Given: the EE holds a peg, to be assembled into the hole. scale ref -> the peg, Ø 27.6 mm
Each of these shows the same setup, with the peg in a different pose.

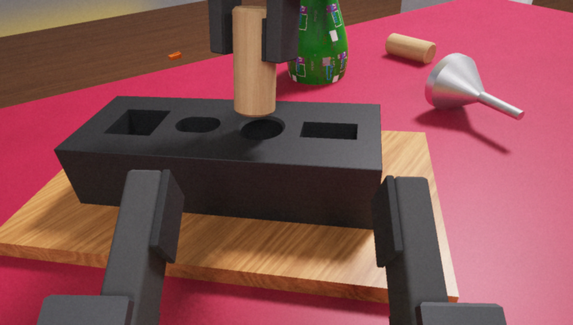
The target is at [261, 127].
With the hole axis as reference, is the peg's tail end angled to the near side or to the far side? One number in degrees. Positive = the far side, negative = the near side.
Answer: 9

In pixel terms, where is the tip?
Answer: [254, 111]

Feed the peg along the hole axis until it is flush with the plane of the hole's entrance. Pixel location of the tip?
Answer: [257, 131]

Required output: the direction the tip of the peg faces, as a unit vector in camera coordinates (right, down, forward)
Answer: [-0.04, 0.89, 0.45]

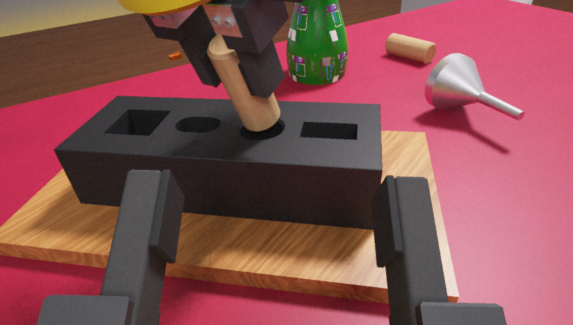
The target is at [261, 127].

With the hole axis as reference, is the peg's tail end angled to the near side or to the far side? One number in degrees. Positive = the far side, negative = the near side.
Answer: -15

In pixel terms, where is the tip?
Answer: [262, 118]

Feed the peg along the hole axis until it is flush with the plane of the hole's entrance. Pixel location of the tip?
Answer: [262, 125]

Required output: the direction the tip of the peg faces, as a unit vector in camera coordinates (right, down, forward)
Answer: [0.26, 0.58, 0.77]

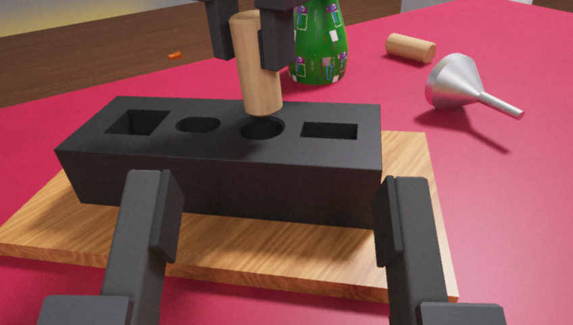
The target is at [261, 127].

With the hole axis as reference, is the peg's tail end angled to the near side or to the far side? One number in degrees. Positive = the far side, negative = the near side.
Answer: 2

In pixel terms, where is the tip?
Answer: [263, 108]

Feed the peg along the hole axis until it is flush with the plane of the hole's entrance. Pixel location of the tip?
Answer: [265, 119]

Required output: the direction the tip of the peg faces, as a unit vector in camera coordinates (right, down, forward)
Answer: [0.10, 0.81, 0.57]

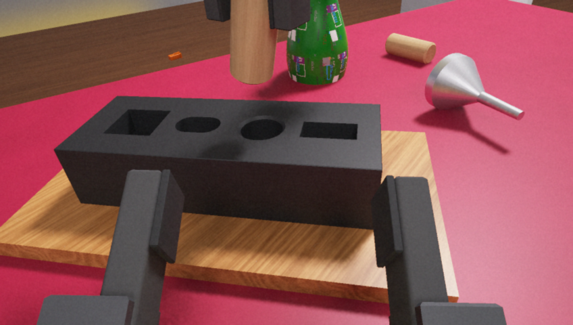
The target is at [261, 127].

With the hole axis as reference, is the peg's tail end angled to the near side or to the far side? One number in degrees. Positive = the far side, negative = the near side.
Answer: -13

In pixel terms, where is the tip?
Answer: [251, 73]

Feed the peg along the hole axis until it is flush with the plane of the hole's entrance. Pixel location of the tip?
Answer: [257, 129]

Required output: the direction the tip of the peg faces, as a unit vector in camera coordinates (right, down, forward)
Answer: [-0.12, 0.66, 0.75]

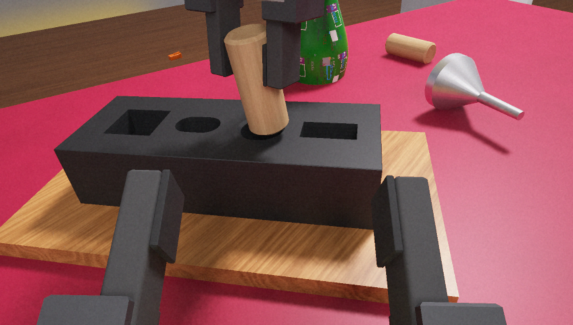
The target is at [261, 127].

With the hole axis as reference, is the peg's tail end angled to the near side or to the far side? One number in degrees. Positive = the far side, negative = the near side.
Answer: -2

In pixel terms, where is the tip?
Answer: [269, 125]

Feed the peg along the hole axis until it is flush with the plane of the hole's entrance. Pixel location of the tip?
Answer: [270, 132]

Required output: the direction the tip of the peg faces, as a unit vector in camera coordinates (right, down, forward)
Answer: [0.18, 0.76, 0.62]

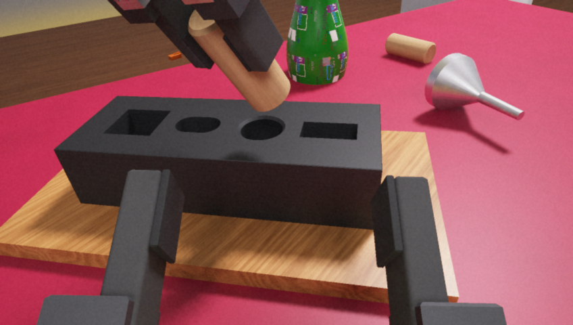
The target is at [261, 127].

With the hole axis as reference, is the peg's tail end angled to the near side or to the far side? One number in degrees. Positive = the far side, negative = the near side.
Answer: -19

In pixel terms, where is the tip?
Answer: [271, 95]

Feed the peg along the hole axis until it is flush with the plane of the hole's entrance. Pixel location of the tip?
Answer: [275, 142]

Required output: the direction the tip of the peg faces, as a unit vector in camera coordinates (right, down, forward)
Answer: [0.44, 0.47, 0.76]

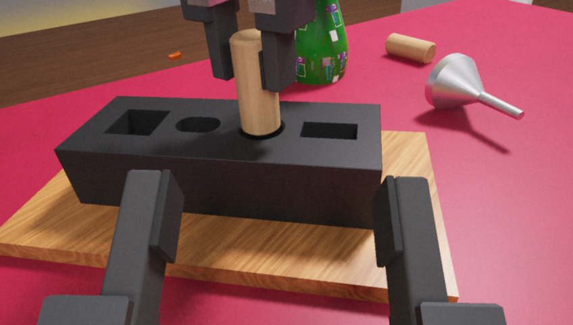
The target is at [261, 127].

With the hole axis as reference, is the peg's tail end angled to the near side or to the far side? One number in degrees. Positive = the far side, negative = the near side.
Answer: 0

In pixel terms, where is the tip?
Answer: [261, 127]

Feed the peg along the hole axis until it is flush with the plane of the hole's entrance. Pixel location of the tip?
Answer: [261, 127]

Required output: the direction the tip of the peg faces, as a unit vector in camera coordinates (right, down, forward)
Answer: [0.06, 0.80, 0.60]

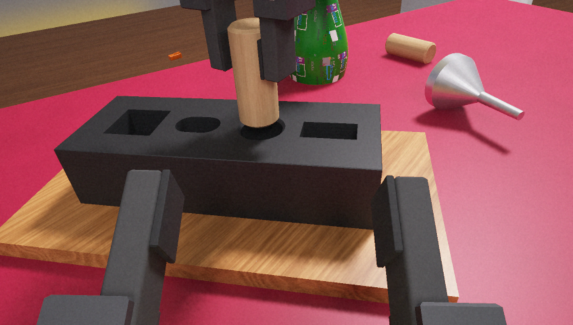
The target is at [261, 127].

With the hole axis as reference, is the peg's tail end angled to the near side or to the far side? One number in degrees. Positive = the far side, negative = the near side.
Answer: 0

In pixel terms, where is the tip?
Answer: [259, 119]

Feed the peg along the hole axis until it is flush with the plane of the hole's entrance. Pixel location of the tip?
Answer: [260, 127]

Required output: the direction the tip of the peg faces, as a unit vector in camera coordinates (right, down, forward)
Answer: [0.05, 0.80, 0.60]
